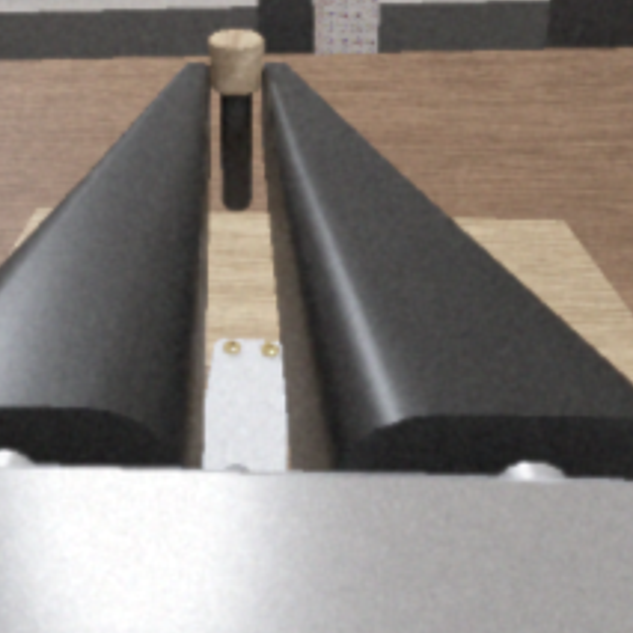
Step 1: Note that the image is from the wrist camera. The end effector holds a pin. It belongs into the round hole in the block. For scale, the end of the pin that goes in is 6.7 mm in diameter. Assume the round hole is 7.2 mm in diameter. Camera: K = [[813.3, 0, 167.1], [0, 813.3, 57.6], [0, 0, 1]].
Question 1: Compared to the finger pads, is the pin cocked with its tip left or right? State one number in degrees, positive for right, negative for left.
0.0

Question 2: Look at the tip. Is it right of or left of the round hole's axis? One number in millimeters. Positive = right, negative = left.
1

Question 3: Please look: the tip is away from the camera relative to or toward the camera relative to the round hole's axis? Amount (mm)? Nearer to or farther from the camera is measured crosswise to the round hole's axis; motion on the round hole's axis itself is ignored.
Away, 4 mm

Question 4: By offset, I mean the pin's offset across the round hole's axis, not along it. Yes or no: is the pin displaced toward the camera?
No

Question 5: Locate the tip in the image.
[236, 210]

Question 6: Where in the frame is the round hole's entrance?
[236, 475]

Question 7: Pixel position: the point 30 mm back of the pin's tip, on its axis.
[235, 81]

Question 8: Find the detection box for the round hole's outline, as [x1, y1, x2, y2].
[221, 463, 252, 487]

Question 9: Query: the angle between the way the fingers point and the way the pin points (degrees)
90.0 degrees

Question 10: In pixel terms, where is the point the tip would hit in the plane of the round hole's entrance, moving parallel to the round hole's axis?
[239, 463]

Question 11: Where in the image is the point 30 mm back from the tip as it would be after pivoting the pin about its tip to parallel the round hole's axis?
[235, 78]
